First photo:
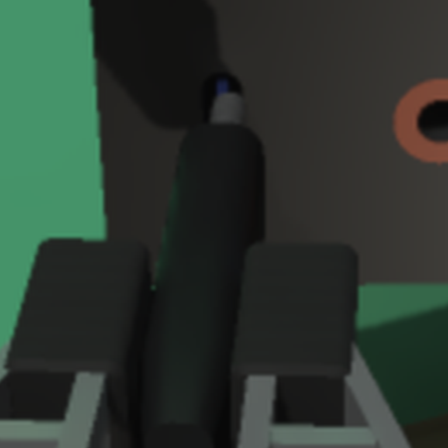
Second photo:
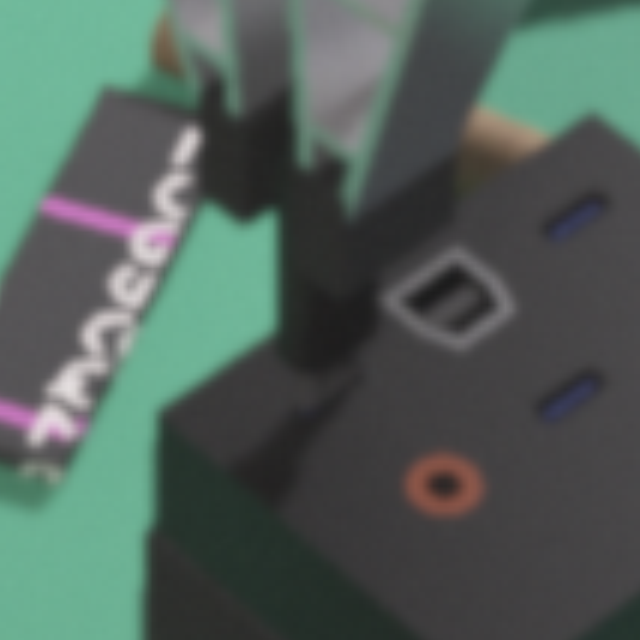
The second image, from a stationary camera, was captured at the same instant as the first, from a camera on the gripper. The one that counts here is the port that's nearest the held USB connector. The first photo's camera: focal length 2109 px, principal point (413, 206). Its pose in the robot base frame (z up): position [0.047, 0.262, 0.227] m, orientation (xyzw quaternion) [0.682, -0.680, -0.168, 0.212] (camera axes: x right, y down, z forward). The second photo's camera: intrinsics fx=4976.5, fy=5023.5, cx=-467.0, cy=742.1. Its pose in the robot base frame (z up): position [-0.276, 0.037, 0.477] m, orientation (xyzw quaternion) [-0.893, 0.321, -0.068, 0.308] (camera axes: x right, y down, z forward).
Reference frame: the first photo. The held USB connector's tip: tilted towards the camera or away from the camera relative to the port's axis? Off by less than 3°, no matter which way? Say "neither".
neither

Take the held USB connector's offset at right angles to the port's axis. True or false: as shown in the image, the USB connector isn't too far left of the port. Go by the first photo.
True

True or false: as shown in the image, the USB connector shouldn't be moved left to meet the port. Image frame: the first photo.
False
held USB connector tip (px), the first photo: (231, 139)
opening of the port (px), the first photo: (223, 123)
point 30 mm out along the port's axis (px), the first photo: (214, 348)
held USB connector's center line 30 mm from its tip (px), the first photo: (195, 368)
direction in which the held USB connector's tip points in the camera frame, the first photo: [0.00, -0.52, 0.85]
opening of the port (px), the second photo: (327, 389)
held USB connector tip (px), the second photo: (327, 388)
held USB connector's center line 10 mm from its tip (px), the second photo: (328, 320)
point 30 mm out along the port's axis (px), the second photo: (343, 186)
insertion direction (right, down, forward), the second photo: [0.08, 0.59, 0.80]
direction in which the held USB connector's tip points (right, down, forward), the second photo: [0.12, 0.63, 0.77]
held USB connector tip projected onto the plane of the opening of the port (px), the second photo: (326, 396)
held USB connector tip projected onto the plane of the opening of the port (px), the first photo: (231, 131)
